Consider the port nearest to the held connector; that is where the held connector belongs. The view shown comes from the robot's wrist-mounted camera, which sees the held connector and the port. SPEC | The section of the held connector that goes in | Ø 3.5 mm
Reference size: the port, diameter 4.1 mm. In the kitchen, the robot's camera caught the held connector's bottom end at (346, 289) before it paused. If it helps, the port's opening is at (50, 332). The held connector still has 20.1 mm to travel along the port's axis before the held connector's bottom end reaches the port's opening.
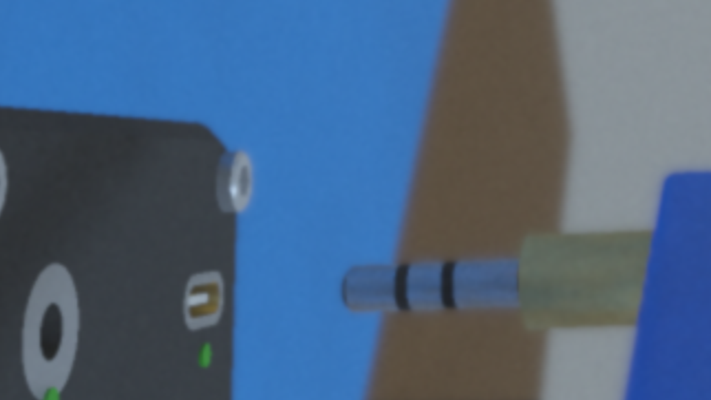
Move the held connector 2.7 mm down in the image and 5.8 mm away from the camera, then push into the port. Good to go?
No. That move goes the wrong way. Swing the held connector's rear end 4 degrees away from the camera, pivoting on its tip. Shift the held connector 2.7 mm down in the image and 5.8 mm towards the camera. Then slide it straight in.
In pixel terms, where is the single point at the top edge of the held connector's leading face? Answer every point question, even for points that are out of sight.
(346, 272)
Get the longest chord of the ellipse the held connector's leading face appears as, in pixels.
33 px
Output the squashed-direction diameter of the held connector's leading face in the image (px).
10 px
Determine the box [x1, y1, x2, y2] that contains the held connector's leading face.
[341, 272, 351, 305]
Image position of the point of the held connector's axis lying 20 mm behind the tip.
(608, 278)
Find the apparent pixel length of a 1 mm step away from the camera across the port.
5.7
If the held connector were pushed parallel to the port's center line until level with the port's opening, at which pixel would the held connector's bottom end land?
(84, 294)
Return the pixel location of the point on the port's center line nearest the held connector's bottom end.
(324, 327)
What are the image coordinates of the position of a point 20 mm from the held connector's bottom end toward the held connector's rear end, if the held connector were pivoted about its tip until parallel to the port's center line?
(610, 284)
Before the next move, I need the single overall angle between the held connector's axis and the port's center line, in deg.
4 degrees
